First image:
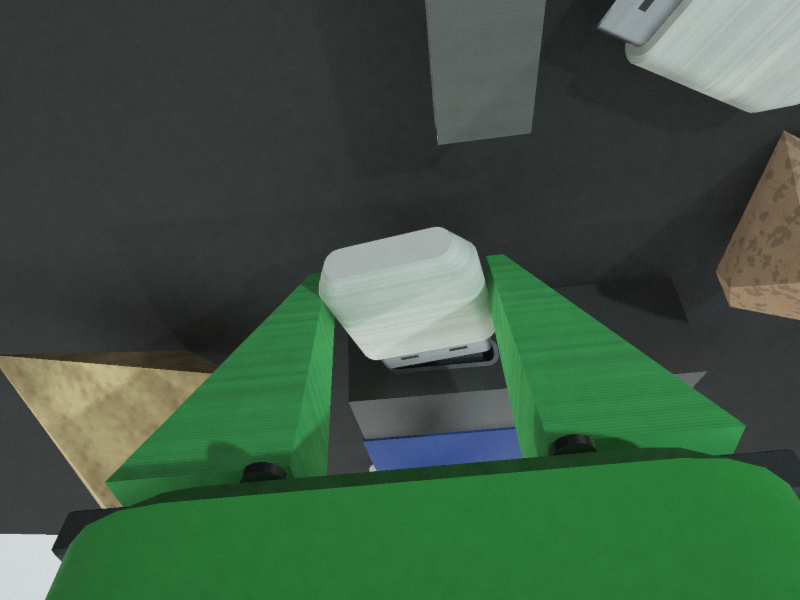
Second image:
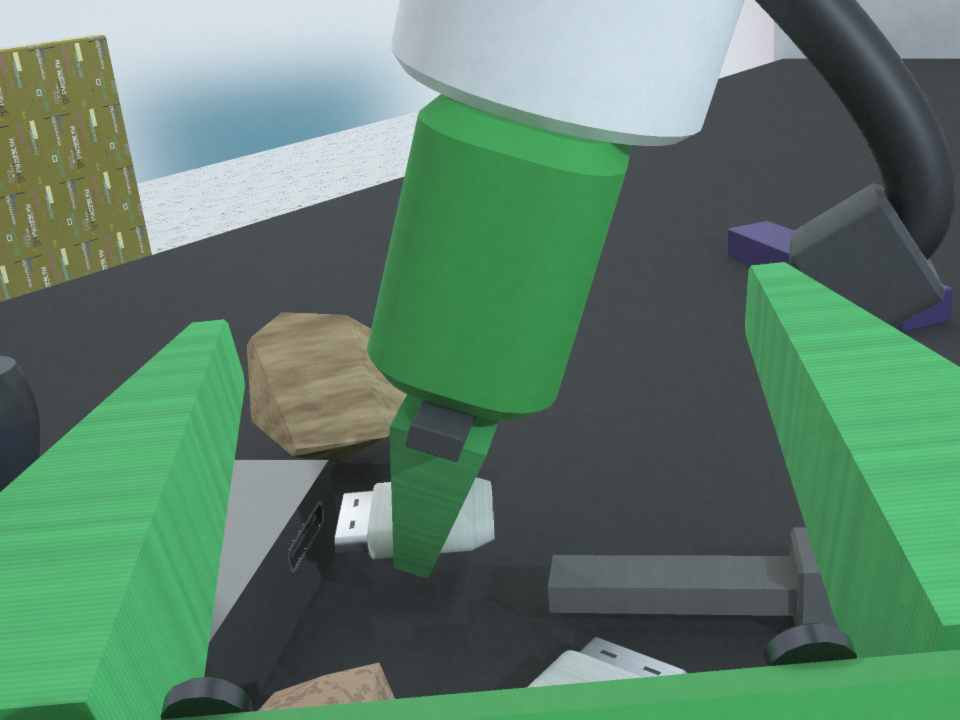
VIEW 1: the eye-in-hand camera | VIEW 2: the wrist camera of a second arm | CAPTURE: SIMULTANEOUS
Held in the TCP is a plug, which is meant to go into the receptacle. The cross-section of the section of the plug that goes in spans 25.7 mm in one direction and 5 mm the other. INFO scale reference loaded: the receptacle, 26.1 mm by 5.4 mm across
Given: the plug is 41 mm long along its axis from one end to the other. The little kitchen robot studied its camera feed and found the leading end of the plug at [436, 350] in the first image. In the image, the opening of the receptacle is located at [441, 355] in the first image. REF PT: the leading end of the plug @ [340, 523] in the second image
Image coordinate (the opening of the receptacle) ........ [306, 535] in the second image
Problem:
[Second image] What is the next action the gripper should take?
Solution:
Swing the plug's rear end 6 degrees down in the image and 9 degrees towards the camera, pivoting on its leading end. Shift the plug 3.4 mm down in the image and 0.6 mm away from the camera. Then push it straight in.
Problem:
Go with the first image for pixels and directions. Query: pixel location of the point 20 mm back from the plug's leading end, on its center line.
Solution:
[415, 309]
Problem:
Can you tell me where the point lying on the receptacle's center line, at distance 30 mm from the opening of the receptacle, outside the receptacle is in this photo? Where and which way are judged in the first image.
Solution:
[438, 291]
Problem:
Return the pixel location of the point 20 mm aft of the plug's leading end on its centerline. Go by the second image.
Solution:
[415, 516]
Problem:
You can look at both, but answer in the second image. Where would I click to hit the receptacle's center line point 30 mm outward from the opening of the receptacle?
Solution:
[415, 537]
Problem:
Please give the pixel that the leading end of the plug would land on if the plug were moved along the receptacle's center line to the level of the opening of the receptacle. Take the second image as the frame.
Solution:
[306, 522]
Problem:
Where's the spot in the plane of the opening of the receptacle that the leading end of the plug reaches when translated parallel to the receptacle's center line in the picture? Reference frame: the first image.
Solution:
[437, 367]
